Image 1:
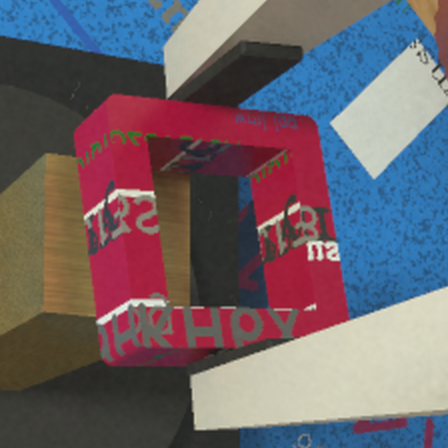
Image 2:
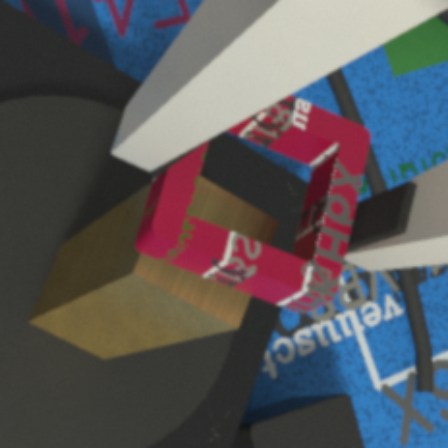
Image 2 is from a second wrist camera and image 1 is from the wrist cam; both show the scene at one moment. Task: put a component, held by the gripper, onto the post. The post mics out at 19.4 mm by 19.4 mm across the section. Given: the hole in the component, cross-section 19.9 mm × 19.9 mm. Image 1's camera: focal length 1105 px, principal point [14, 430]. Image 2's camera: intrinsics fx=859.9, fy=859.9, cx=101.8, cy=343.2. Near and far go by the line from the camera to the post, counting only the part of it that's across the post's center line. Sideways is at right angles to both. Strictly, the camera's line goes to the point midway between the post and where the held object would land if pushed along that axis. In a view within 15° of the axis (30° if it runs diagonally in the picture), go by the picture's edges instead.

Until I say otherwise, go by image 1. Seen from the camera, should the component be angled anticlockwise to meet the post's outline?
No

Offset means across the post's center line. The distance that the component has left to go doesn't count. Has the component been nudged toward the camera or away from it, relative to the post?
Away from it

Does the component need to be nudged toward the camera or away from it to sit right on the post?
Toward it

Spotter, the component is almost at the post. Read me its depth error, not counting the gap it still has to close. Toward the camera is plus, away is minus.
-6.3 mm

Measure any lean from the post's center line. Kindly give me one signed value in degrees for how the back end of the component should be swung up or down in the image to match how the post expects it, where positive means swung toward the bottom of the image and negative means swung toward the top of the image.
+3°

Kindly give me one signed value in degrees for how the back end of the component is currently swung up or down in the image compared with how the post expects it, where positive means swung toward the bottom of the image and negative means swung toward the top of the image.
-3°

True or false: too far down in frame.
True

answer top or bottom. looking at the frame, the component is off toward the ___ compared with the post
bottom

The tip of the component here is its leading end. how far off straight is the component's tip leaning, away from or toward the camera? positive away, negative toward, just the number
-6°

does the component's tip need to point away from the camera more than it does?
yes
